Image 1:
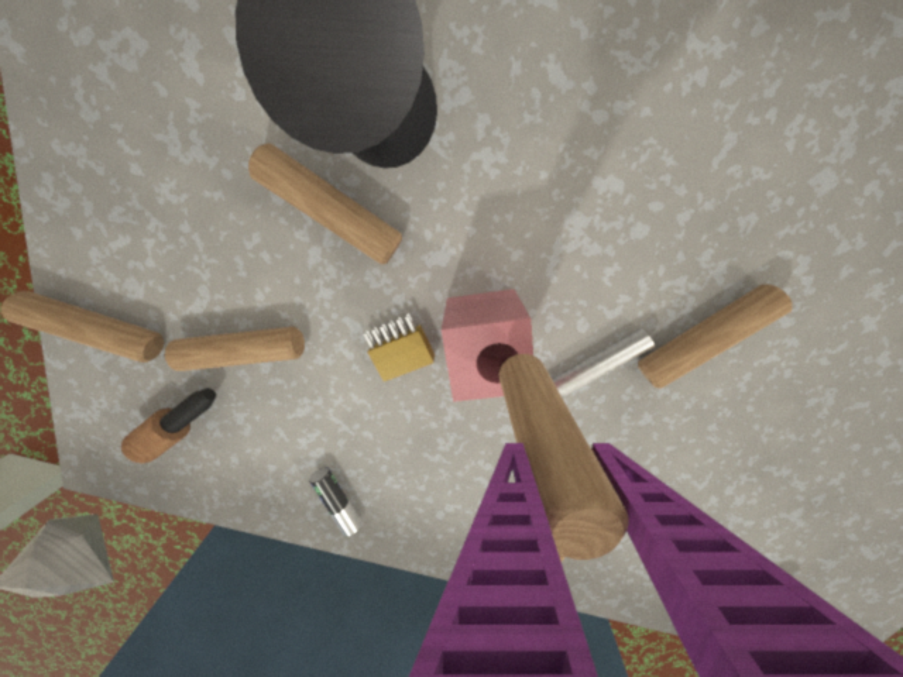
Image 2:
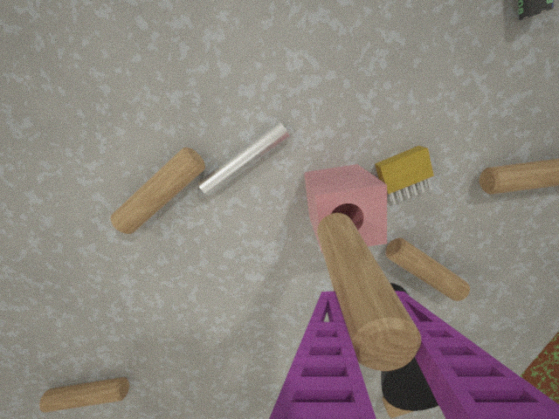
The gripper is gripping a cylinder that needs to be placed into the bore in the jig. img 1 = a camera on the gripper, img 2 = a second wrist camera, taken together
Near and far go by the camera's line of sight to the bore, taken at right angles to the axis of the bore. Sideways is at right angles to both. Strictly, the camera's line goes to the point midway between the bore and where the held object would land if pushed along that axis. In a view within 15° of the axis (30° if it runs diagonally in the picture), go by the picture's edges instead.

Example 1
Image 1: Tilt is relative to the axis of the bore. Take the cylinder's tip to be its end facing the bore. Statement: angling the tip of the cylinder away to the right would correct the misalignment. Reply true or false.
true

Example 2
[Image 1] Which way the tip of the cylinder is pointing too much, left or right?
It points too much to the left.
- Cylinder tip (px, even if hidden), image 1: [521, 372]
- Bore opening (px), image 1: [498, 363]
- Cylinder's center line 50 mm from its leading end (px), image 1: [556, 458]
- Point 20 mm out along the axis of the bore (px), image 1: [503, 386]
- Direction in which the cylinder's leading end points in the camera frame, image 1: [0.00, -0.37, 0.93]
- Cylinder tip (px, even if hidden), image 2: [334, 228]
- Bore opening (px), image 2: [346, 219]
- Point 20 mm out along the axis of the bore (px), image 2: [357, 236]
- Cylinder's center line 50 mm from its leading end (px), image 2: [362, 292]
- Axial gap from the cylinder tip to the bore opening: 9.4 mm
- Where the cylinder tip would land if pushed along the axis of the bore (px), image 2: [330, 220]
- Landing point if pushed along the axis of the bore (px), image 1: [518, 362]
